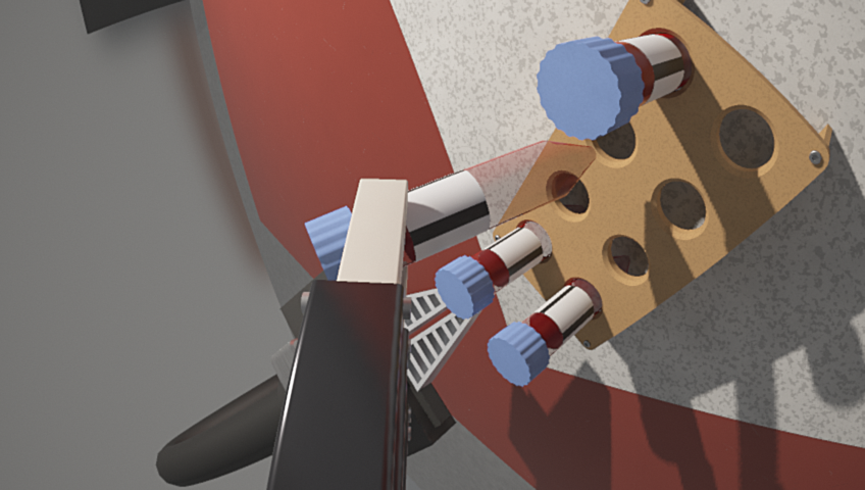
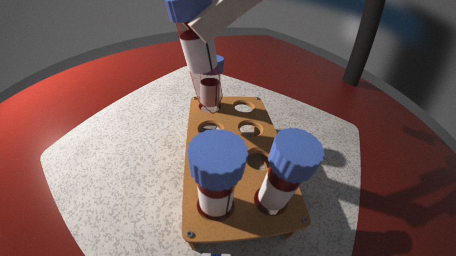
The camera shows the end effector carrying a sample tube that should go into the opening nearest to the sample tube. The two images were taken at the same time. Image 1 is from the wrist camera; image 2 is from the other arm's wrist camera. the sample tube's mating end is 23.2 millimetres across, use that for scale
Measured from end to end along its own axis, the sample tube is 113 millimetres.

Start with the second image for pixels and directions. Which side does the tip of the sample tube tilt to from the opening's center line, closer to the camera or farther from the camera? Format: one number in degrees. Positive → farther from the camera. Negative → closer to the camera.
13
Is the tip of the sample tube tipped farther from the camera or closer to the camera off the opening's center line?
Farther
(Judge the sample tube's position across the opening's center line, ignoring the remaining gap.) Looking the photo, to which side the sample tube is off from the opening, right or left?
Right
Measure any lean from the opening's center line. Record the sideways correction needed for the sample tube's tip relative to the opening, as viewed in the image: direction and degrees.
Left, 10°
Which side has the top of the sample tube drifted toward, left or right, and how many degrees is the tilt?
Left, 10°
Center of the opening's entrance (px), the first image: (610,137)
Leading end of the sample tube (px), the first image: (591,153)
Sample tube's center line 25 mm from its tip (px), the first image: (543,172)
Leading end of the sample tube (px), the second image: (213,111)
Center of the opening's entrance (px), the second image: (210,128)
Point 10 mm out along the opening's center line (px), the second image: (210,121)
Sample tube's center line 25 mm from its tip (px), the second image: (209,93)
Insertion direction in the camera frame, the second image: [-0.07, 0.76, 0.65]
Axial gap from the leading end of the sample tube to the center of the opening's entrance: 20.9 mm
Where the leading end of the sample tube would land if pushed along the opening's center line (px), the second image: (213,127)
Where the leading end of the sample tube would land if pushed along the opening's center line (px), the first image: (616,139)
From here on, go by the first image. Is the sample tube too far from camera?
No
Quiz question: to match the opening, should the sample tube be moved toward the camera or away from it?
Away from it
